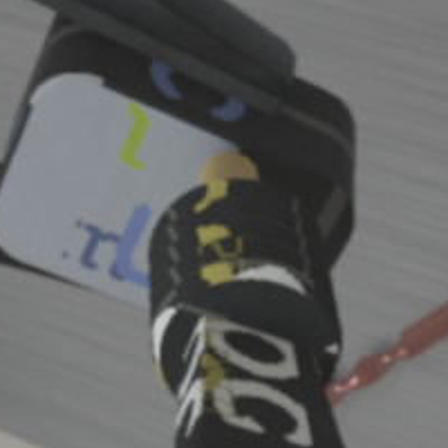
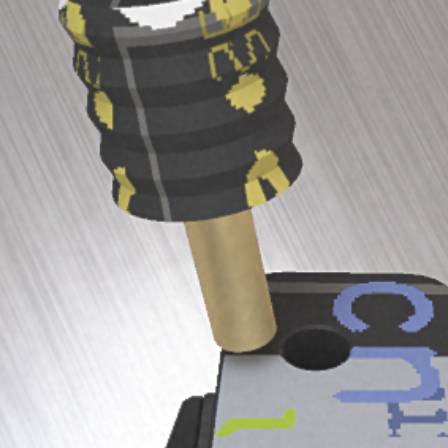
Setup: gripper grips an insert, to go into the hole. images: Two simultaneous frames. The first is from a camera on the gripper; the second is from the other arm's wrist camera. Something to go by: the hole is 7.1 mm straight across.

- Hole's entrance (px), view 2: (316, 347)
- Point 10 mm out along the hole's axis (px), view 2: (314, 264)
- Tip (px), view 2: (245, 334)
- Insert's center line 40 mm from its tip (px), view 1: (253, 393)
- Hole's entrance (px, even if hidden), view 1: (219, 218)
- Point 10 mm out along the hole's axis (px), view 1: (212, 272)
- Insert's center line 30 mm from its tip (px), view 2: (172, 27)
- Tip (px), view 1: (228, 178)
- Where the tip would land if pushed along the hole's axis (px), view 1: (229, 163)

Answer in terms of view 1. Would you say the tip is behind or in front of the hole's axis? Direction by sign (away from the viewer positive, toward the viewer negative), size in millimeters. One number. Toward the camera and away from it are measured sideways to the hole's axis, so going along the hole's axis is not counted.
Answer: -7.0

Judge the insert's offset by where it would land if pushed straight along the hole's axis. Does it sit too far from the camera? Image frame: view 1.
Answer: No.
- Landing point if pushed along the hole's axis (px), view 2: (247, 356)

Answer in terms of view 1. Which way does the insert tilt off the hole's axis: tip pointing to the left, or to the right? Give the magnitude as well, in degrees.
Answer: Left, 6°

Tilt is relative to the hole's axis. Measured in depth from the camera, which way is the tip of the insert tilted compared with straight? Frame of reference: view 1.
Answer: Away from the camera

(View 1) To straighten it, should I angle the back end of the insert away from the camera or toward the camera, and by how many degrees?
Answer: Away from the camera, 7 degrees
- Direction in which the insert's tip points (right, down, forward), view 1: [-0.14, -0.65, 0.75]
